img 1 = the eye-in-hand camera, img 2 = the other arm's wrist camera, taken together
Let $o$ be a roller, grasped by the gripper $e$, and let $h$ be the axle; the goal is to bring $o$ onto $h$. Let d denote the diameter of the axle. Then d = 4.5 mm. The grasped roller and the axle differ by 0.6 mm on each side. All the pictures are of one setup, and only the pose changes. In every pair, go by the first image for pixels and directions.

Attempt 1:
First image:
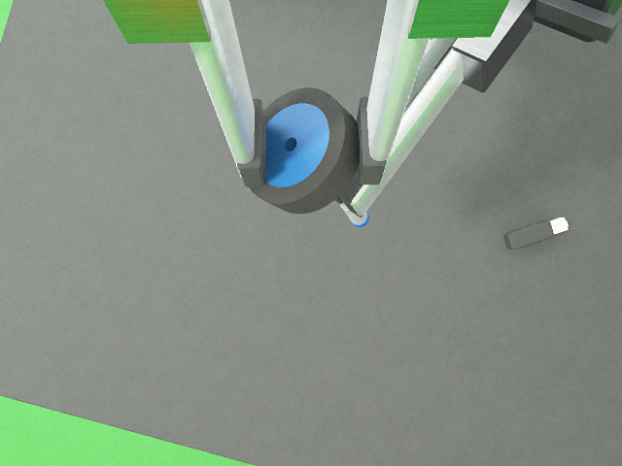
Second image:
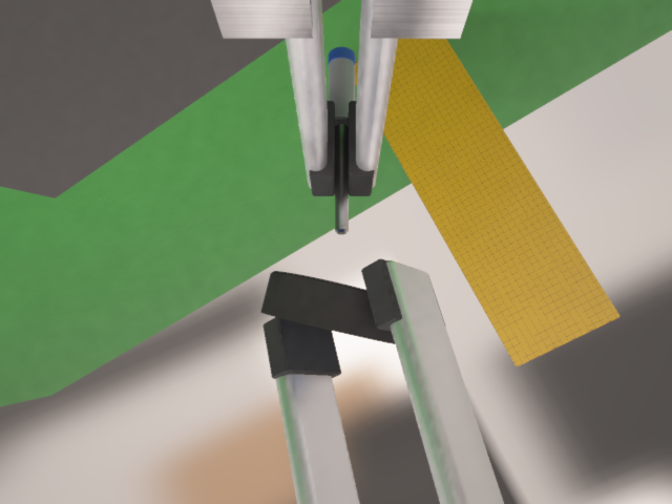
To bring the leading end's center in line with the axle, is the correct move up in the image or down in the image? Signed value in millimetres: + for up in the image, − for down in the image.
2.4

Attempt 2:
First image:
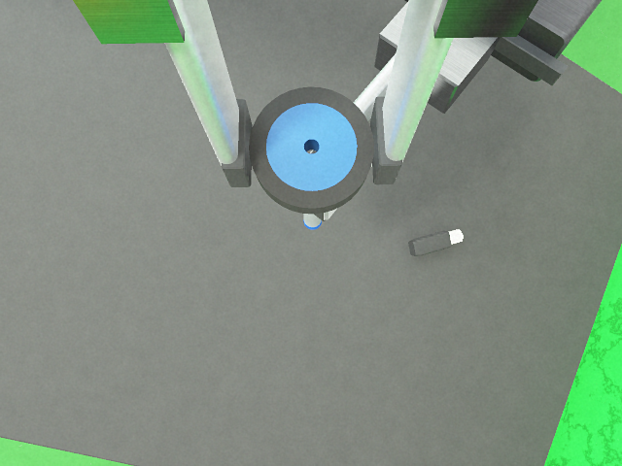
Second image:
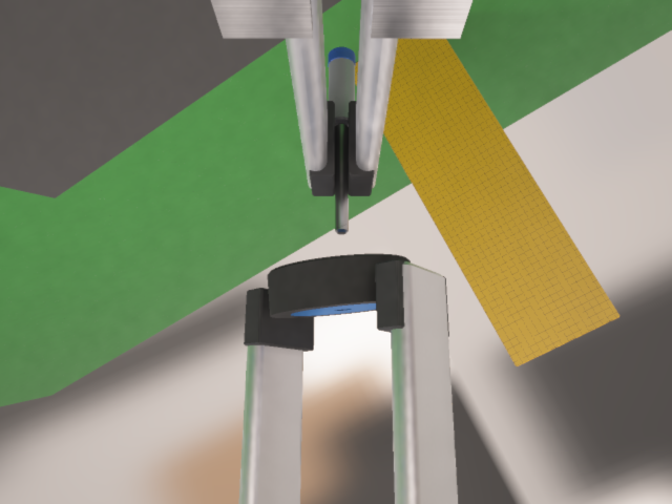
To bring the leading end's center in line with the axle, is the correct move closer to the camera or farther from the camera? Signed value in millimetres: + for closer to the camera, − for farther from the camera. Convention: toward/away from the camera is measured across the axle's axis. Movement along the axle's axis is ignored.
1.6
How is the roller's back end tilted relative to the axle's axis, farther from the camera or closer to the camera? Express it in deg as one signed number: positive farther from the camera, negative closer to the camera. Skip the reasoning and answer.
-8.4
